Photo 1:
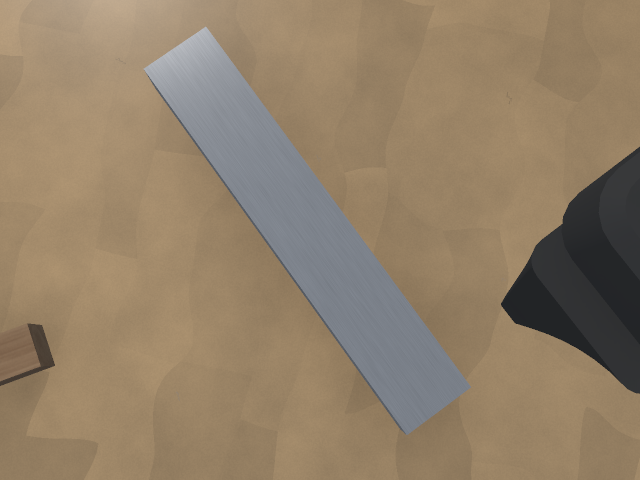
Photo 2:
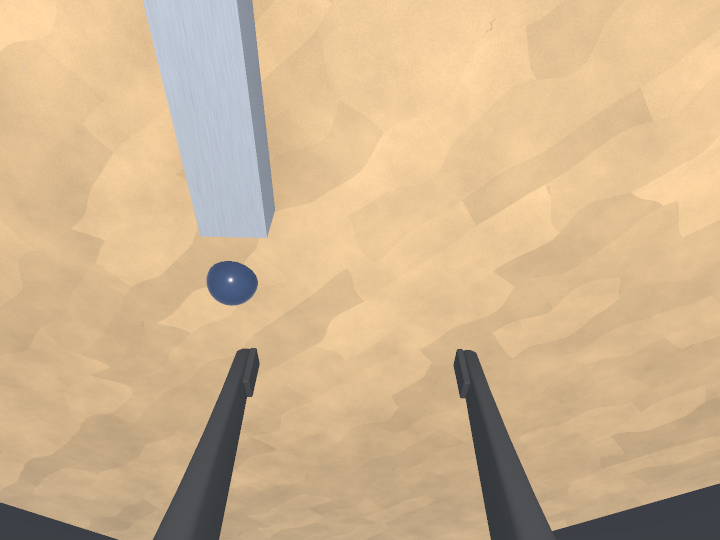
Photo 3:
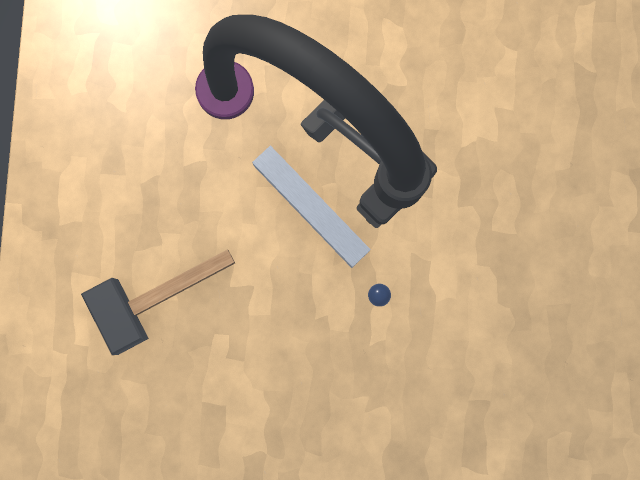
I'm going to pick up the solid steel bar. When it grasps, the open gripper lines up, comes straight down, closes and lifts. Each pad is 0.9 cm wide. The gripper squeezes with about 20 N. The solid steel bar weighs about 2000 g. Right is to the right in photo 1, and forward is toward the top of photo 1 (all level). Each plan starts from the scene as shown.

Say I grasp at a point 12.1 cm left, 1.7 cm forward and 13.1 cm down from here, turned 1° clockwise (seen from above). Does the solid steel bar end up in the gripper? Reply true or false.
false

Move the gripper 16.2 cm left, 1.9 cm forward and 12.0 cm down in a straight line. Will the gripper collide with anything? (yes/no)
yes
